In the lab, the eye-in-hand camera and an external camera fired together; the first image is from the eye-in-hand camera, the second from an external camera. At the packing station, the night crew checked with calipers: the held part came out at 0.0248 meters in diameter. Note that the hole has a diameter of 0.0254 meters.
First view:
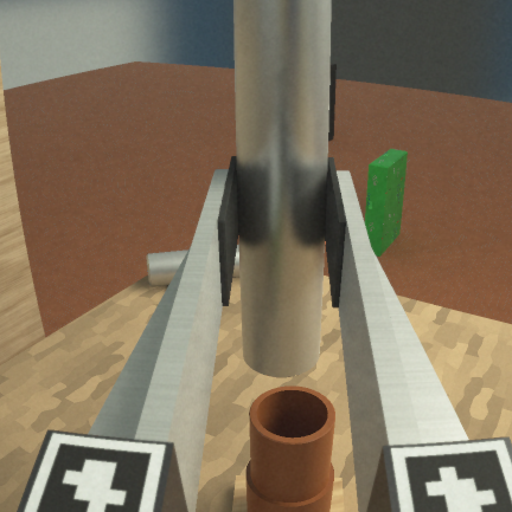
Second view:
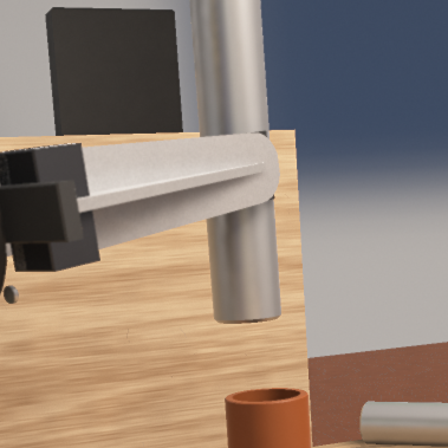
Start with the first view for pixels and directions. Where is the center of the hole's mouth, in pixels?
(292, 412)
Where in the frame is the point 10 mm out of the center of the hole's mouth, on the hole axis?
(293, 392)
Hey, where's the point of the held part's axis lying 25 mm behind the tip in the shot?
(281, 291)
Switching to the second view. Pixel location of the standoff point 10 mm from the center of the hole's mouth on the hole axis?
(264, 368)
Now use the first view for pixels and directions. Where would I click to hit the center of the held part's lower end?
(281, 356)
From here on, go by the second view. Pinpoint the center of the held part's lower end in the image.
(247, 320)
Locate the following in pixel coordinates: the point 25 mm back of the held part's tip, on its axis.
(243, 251)
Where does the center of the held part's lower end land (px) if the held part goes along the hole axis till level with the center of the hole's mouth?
(252, 395)
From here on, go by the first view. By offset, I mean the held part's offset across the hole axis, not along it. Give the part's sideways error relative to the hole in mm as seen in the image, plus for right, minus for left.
-4 mm
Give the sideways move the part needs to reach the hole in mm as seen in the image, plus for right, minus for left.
+4 mm
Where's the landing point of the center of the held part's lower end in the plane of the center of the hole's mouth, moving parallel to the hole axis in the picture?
(280, 417)
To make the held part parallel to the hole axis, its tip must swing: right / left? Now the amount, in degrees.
1° left
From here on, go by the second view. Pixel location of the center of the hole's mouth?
(266, 395)
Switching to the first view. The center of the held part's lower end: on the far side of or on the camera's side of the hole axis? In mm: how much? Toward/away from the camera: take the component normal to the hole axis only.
3 mm to the camera's side
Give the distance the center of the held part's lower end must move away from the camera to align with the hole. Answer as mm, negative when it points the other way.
+3
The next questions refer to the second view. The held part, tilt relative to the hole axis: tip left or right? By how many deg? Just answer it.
0°
